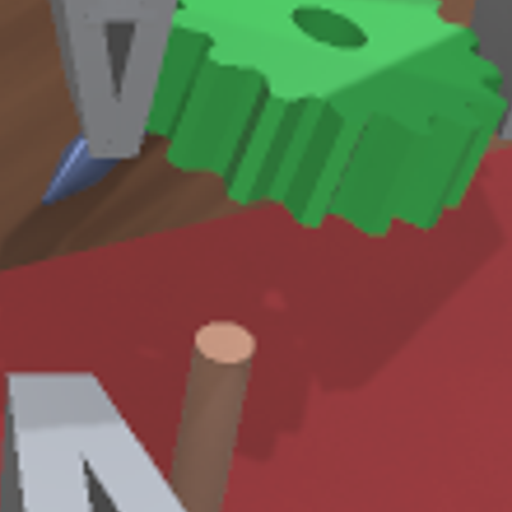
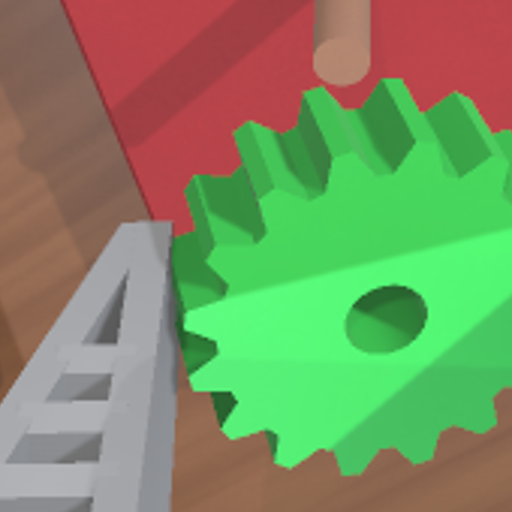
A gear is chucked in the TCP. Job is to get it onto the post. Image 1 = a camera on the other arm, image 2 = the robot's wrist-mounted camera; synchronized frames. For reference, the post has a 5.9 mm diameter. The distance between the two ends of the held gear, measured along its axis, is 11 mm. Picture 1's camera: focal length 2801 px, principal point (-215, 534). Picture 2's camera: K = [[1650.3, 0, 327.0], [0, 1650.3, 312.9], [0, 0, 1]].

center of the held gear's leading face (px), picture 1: (286, 127)
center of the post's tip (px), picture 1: (225, 342)
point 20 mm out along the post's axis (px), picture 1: (254, 188)
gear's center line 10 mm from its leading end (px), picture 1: (326, 34)
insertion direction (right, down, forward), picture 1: [-0.03, 0.68, 0.73]
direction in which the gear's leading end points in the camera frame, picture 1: [-0.25, 0.76, 0.60]
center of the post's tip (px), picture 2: (341, 61)
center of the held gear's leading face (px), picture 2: (355, 250)
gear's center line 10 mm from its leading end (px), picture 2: (384, 315)
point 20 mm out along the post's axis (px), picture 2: (339, 186)
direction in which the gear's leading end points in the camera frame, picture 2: [-0.23, -0.58, 0.78]
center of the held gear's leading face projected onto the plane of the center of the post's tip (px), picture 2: (356, 69)
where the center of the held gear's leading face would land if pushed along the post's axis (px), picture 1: (242, 347)
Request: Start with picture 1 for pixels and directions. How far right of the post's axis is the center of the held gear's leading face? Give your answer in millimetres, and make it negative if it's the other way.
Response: 2
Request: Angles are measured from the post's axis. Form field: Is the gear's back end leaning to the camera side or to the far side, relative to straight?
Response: The back end leans 11° to the far side.
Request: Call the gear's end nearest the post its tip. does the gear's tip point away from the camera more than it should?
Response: no
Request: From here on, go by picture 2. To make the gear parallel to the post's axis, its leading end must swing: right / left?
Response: right
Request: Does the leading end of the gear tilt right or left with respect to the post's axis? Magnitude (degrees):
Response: 14° left
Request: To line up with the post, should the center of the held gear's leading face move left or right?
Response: left
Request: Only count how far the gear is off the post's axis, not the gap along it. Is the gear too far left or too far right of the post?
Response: right
